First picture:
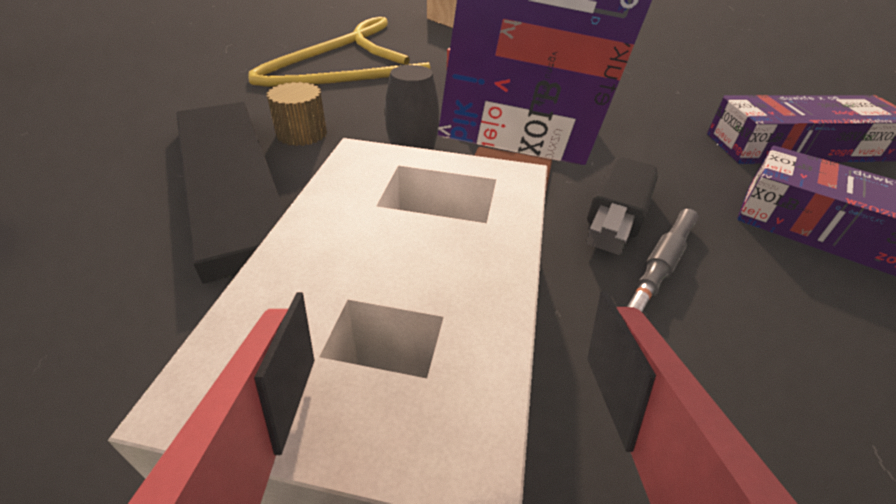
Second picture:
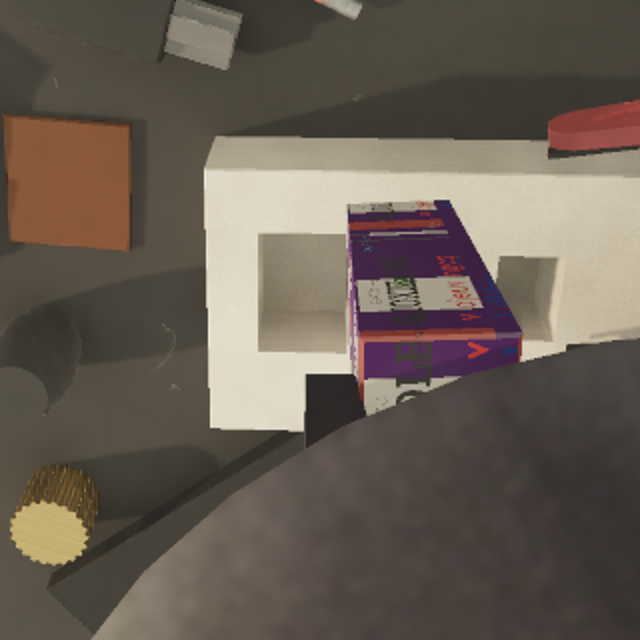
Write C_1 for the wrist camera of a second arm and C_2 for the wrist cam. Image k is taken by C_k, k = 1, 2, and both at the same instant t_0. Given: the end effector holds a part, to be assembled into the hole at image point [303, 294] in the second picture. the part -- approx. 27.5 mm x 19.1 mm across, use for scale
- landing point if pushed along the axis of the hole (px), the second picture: (388, 220)
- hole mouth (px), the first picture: (439, 192)
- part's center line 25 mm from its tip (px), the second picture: (407, 311)

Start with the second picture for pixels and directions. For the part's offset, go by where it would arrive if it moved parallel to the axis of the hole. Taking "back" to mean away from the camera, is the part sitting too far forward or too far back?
too far forward

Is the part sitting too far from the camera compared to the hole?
No
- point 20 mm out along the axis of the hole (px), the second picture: (302, 331)

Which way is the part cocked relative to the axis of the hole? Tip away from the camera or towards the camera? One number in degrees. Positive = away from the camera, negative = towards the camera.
6.1

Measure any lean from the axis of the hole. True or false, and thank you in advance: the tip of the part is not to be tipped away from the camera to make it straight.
True

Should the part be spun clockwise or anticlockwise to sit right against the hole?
clockwise
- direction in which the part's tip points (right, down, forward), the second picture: [0.07, -0.39, 0.92]
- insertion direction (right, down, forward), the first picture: [-0.04, 0.74, 0.67]
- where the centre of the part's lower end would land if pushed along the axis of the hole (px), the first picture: (496, 244)

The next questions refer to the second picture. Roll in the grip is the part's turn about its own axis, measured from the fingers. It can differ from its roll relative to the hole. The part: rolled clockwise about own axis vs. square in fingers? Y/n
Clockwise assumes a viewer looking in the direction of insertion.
no
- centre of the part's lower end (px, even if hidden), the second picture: (397, 272)
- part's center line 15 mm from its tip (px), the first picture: (532, 51)
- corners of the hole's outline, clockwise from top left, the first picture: (398, 165), (496, 179), (486, 223), (375, 206)
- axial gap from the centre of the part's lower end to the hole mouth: 30.6 mm
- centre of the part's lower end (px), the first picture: (512, 128)
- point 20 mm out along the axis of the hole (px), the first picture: (441, 125)
